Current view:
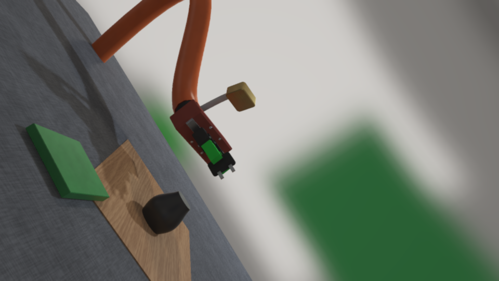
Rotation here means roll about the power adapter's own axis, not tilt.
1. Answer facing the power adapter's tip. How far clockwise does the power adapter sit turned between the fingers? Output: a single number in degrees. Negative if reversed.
7

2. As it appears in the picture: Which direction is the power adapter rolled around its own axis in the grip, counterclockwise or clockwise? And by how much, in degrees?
7° clockwise
